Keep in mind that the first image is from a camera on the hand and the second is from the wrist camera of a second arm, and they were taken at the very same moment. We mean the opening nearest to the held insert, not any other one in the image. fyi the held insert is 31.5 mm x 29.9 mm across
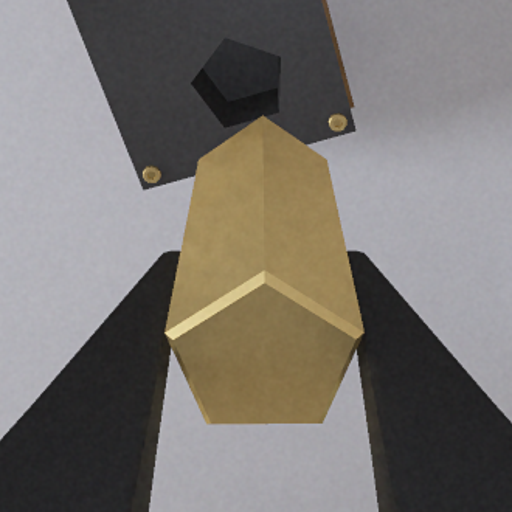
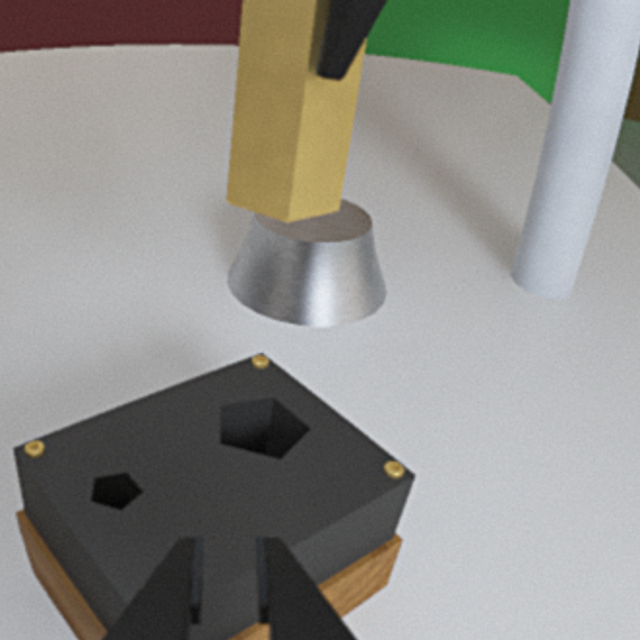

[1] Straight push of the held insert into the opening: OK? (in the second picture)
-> No. Turn the held insert 17° anticlockwise, as seen from its back end. Move the held insert 3 mm to the right and 7 mm toward the viewer. Then push it straight in.
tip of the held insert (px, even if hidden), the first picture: (262, 176)
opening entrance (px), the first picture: (240, 84)
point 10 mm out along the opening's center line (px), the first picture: (239, 93)
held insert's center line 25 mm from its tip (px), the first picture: (263, 223)
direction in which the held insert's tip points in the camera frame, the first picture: [-0.01, -0.40, 0.92]
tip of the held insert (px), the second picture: (280, 201)
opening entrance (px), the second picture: (261, 426)
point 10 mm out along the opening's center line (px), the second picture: (264, 402)
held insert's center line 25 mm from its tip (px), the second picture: (291, 117)
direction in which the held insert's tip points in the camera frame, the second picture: [-0.08, 0.73, 0.68]
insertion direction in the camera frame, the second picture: [-0.08, 0.73, 0.68]
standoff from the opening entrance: 77 mm
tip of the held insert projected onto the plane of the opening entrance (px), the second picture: (254, 412)
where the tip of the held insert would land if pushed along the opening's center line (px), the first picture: (261, 85)
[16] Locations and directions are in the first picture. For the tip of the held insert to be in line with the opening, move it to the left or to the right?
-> left
